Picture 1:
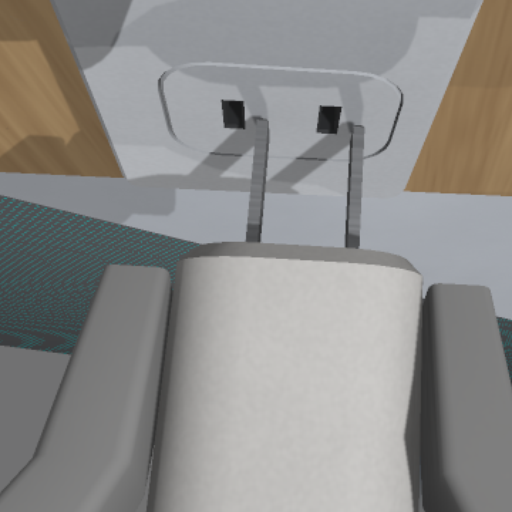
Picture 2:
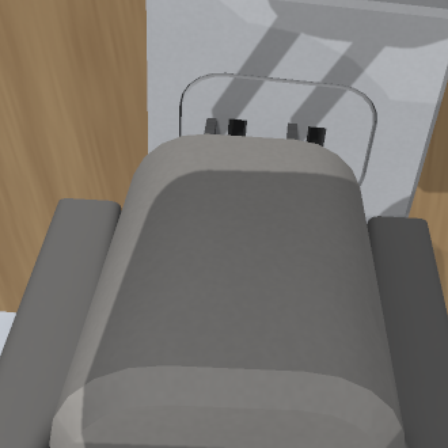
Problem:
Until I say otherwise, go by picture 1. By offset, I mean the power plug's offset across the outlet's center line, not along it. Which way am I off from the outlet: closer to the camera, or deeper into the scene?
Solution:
Deeper into the scene.

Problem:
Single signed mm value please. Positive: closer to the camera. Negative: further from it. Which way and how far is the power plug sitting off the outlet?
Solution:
-1.3

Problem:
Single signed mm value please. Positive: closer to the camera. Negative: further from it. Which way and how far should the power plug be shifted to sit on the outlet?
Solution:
1.3

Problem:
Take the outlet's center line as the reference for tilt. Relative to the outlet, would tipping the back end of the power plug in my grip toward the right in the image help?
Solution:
Yes

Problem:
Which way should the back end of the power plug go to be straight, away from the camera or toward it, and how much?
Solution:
Toward the camera, 9.0 degrees.

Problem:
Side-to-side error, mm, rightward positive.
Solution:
4.0 mm

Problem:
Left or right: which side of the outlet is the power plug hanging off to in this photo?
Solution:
right

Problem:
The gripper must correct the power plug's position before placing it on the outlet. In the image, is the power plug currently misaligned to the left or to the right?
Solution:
To the right
